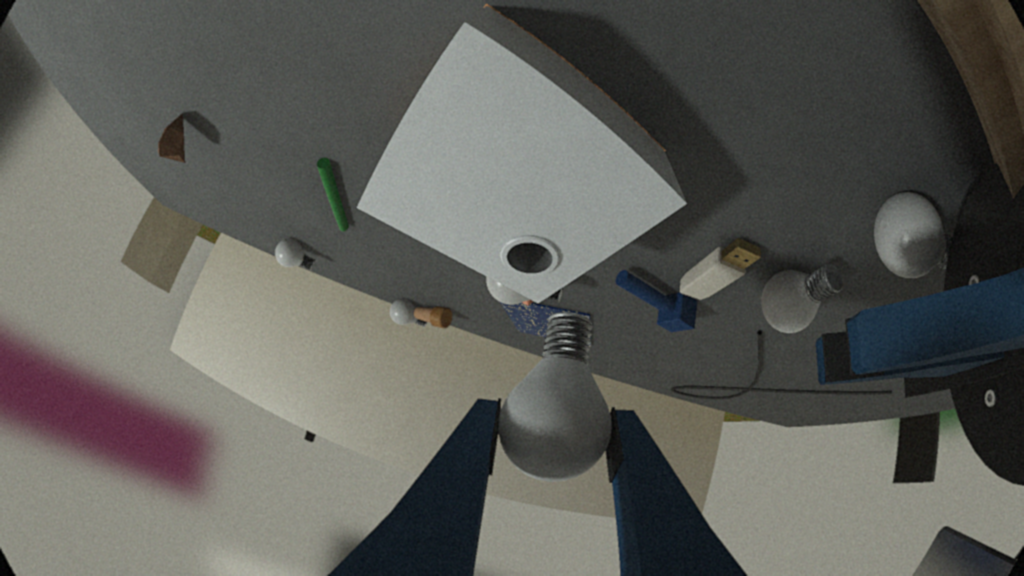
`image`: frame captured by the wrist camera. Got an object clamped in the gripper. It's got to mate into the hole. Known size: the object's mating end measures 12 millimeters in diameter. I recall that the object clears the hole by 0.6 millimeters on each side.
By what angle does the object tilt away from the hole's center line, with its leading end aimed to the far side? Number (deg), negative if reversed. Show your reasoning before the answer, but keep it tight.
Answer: If it were straight, the object would be seen about 57° from end-on
It's seen about 67° from end-on
Its rear end leans 67 - 57 = 10° to the far side, so its leading end points to the near side
Answer: -10
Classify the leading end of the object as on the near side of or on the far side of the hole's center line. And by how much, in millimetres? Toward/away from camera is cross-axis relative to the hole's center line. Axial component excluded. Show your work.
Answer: Leading end at (570, 321), hole at (529, 258)
Gap along the axis ≈ 17.9 mm
Pushed straight in, it lands at (570, 269)
Its miss has a component of 9.0 px to the far side
Scale that way ≈ 2.31 px/mm
Offset = 9.0 / 2.31 = 3.9 mm
Answer: 3.9 mm to the far side
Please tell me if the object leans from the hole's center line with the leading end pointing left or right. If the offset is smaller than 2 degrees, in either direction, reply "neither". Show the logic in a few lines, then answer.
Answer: Leading end at (570, 321)
30 mm back along its center line: (553, 436)
If it were straight, that would be at (568, 433)
The difference has a component of 13.7 px left
At about 4.36 px/mm, that's 13.7 / 4.36 = 3.1 mm
Its rear end leans asin(3.1 / 30) = 6° that way, so its leading end points right
Answer: Right
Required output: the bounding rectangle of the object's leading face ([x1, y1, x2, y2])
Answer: [548, 311, 592, 329]
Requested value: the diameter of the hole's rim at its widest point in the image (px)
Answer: 46
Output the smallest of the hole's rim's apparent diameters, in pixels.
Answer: 31
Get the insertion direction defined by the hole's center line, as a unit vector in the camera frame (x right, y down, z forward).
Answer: [0.10, -0.79, 0.61]
